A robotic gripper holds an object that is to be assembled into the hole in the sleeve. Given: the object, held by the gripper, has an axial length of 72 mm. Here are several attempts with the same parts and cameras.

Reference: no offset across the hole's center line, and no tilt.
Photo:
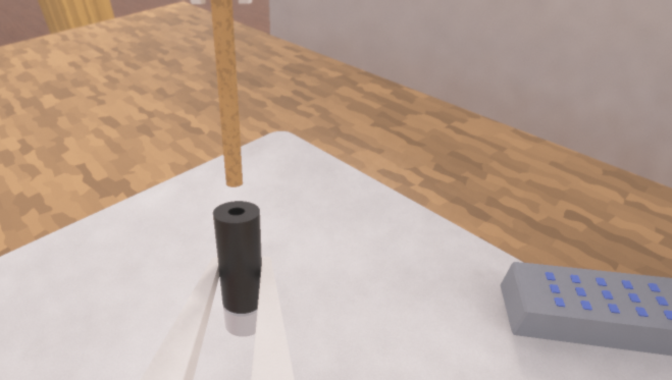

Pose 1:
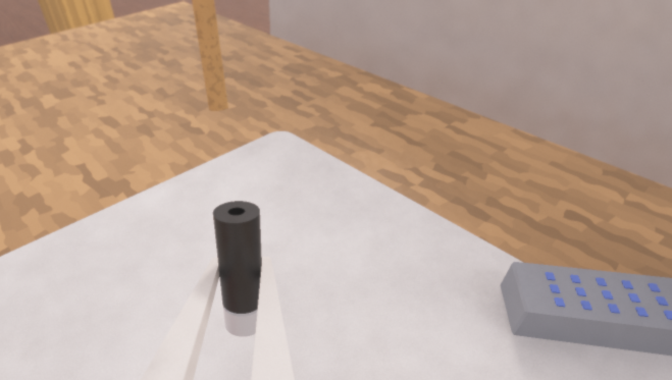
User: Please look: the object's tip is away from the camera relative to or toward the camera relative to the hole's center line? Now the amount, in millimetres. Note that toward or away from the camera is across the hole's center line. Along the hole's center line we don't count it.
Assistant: Toward, 2.4 mm

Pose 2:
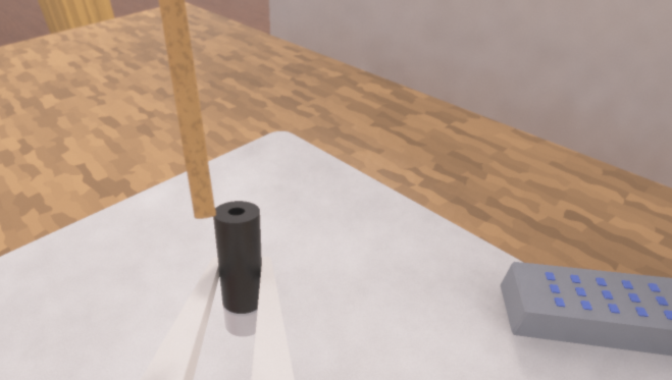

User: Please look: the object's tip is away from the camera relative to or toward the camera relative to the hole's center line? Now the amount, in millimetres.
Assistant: Toward, 26.2 mm

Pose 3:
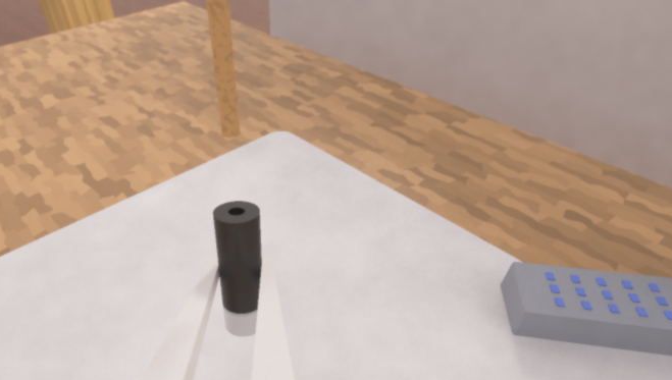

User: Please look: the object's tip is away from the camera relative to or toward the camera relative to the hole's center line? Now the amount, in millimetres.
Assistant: 0.0 mm

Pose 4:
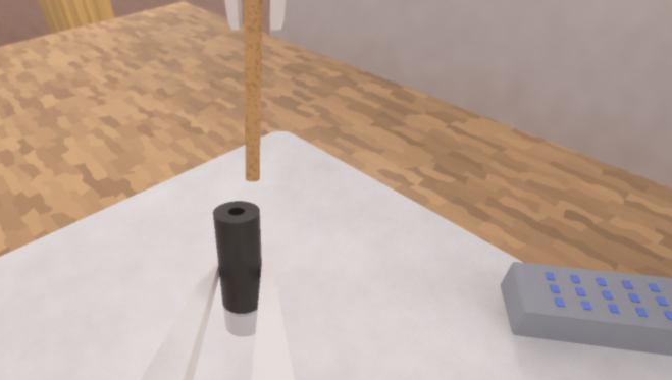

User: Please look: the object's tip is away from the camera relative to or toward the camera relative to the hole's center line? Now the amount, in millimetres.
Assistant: Away, 18.3 mm

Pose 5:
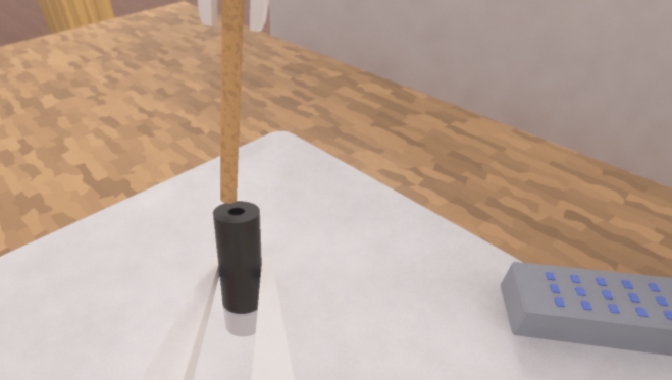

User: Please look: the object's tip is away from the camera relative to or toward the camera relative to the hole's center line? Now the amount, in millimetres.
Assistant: Toward, 0.6 mm

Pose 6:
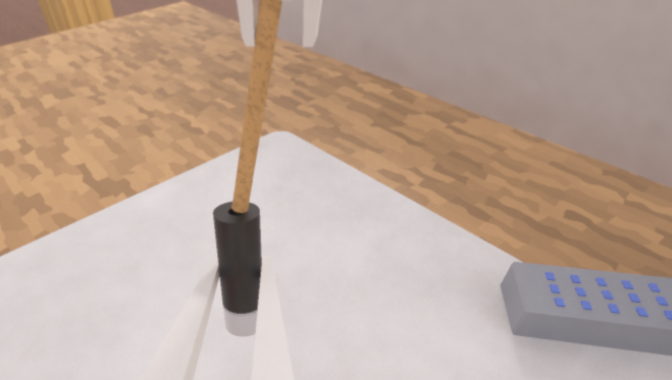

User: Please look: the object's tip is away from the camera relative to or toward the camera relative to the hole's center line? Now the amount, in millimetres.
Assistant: Toward, 0.3 mm
